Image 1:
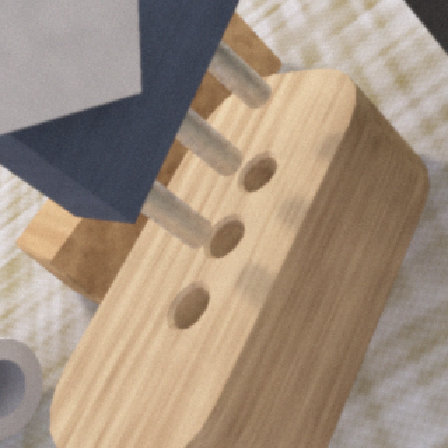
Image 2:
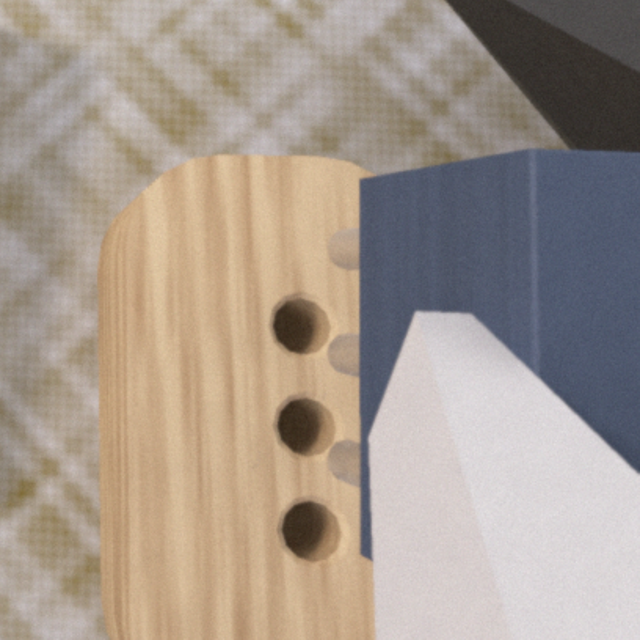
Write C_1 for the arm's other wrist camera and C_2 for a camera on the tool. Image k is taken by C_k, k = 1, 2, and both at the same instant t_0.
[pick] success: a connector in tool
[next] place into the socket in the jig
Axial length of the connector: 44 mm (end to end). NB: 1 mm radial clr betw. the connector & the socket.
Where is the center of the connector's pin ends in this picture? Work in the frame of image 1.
(230, 163)

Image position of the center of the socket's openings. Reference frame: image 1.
(224, 236)

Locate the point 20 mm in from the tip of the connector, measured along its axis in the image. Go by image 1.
(144, 90)

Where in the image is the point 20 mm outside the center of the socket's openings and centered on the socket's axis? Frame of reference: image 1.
(138, 157)

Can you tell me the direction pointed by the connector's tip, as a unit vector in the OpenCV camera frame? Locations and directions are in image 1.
[0.61, 0.58, 0.55]

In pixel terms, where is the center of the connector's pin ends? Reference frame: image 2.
(347, 354)

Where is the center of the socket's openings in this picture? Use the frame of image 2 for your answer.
(308, 427)

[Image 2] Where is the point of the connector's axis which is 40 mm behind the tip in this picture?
(585, 392)

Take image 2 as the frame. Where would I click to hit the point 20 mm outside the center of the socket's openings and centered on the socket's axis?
(377, 433)

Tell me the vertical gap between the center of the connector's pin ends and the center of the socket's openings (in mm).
7.0 mm

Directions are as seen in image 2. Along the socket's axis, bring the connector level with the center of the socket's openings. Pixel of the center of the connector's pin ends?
(325, 356)

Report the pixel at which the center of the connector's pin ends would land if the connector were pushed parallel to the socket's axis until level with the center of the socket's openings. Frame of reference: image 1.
(258, 190)

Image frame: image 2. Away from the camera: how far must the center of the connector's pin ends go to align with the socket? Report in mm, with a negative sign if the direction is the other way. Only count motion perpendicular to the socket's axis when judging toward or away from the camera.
-2.6

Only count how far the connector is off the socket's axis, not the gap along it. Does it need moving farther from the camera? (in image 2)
No.

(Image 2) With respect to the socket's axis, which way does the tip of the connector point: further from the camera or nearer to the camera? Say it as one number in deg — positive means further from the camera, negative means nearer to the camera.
-4

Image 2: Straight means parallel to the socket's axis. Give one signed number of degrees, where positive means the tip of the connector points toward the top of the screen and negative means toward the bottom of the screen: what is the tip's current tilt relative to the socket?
6

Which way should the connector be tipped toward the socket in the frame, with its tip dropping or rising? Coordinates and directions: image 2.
dropping

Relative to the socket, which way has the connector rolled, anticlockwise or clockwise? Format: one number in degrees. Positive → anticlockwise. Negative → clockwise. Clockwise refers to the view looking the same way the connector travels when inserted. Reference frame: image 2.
-1

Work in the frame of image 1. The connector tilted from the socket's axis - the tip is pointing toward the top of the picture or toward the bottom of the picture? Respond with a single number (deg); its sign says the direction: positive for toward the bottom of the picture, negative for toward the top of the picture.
-4
